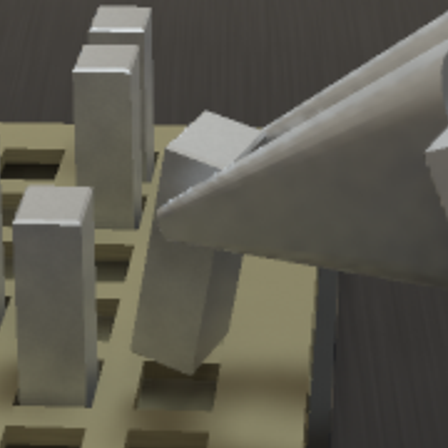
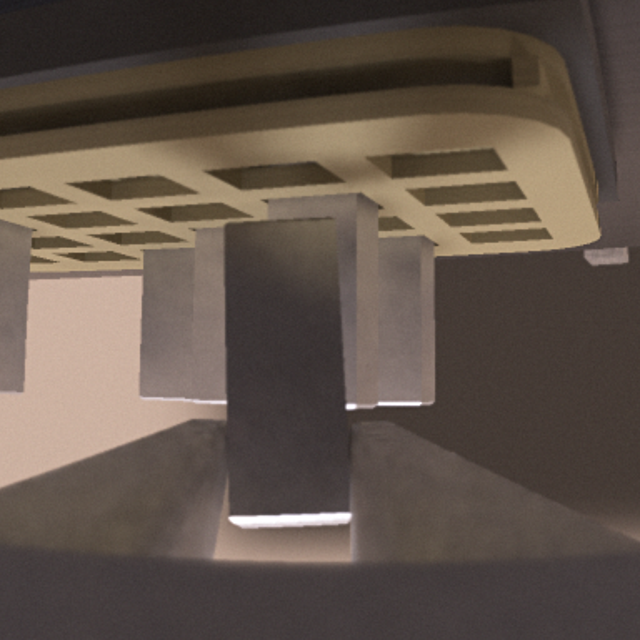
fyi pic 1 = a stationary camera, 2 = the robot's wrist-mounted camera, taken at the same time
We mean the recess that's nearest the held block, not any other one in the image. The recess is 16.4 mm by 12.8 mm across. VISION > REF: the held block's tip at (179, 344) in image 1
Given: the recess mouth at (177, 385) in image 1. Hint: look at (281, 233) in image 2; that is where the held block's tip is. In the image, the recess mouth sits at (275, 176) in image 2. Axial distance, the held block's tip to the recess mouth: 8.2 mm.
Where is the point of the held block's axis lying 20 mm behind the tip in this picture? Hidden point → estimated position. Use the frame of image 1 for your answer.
(198, 239)
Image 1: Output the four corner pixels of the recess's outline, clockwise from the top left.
(143, 361), (220, 363), (212, 411), (132, 409)
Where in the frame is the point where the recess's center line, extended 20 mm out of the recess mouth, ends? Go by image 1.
(175, 273)
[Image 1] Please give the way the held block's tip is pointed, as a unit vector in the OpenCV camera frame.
[-0.15, 0.89, 0.43]
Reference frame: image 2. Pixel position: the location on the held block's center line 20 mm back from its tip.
(287, 378)
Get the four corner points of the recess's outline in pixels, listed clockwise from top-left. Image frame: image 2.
(201, 170), (314, 160), (346, 182), (241, 190)
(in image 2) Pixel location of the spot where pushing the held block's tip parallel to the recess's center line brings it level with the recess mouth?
(282, 175)
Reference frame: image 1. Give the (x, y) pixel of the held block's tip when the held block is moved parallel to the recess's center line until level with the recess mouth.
(180, 389)
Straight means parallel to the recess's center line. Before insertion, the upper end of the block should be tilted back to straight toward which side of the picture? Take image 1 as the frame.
Left
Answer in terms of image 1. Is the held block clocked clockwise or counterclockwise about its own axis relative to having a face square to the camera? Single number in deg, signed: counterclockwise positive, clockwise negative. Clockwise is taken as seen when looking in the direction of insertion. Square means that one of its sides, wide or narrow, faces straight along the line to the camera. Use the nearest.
-19
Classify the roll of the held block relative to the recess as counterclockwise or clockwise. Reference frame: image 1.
Clockwise
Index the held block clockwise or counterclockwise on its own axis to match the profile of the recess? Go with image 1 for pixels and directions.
Counterclockwise
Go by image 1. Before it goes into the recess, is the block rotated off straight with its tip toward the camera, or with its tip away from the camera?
It's rotated with its tip away from the camera.
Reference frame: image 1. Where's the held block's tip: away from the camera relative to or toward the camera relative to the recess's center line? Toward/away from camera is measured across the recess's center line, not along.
Toward
